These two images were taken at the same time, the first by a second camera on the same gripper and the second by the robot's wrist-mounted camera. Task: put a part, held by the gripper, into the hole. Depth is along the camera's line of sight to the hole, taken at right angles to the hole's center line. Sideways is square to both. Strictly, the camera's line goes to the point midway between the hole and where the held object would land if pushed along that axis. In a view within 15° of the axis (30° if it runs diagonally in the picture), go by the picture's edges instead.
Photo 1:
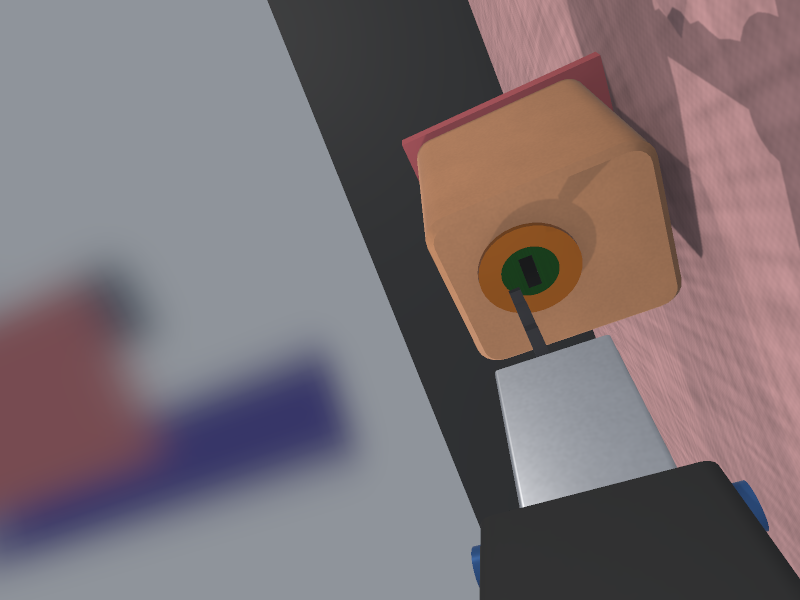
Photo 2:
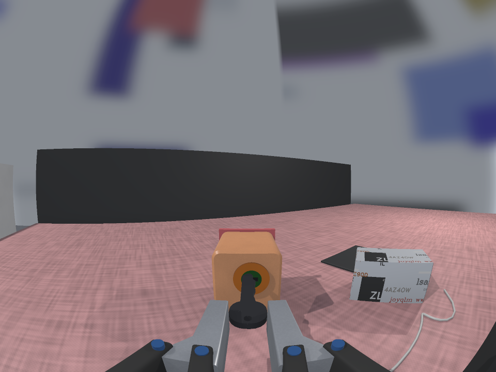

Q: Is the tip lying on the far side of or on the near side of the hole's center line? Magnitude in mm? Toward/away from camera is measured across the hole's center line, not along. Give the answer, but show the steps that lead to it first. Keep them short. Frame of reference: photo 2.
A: Photo 2: tip at [248, 275], hole at [251, 279]
Photo 1: tip at [515, 292], hole at [530, 271]
Let g be the gap along the axis, d the offset away from photo 2's camera, and s the offset to the right in photo 2
s ≈ -1.7 mm
In photo 2 it looks -3.1 mm out along the axis: 0.45 g + 0.89 d + 0.01 s = -3.1
In photo 1 it looks 3.6 mm out along the axis: 0.57 g - 0.02 d - 0.82 s = 3.6
Solving: g = 3.7 mm, d = -5.3 mm
=> Near side, 5.3 mm
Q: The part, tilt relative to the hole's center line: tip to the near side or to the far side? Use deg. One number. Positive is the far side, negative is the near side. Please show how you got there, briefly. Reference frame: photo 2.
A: If it were straight, the part would be seen about 26° from end-on
It's seen about 29° from end-on
Its tail end leans 29 - 26 = 3° to the far side, so its tip points to the near side
=> -3
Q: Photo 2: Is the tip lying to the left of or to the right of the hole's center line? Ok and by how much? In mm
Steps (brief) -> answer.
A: Tip at [248, 275], hole at [251, 279]
Gap along the axis ≈ 3.7 mm
Pushed straight in, it lands at [248, 273]
Its miss has a component of 2.4 px left
Scale that way ≈ 1.43 px/mm
Offset = 2.4 / 1.43 = 1.7 mm
=> Left, 1.7 mm
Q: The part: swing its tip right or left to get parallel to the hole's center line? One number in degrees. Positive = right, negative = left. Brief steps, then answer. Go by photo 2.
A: Tip at [248, 275]
50 mm back along its center line: [247, 324]
If it were straight, that would be at [249, 319]
The difference has a component of 2.0 px left
At about 2.17 px/mm, that's 2.0 / 2.17 = 0.9 mm
Its tail end leans asin(0.9 / 50) = 1° that way, so its tip points right
=> -1
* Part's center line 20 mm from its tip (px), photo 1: [537, 343]
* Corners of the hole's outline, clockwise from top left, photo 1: [517, 259], [531, 254], [542, 283], [528, 288]
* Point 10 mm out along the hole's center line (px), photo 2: [251, 286]
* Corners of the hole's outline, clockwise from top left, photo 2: [244, 277], [258, 277], [257, 281], [244, 281]
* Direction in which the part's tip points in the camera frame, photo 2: [0.01, -0.07, 1.00]
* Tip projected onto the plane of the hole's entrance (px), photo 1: [512, 284]
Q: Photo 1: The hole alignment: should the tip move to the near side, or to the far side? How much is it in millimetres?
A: Near side, 2.0 mm
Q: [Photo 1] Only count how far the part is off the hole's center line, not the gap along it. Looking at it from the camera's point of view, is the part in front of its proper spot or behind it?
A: behind
